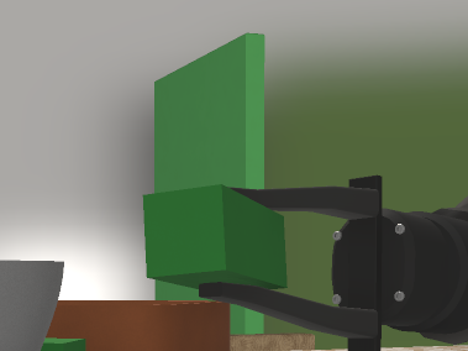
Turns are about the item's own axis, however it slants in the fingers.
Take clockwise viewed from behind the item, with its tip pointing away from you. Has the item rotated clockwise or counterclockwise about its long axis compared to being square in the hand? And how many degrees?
clockwise, 4 degrees
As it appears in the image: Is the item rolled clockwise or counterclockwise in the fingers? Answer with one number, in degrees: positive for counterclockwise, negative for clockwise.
+4
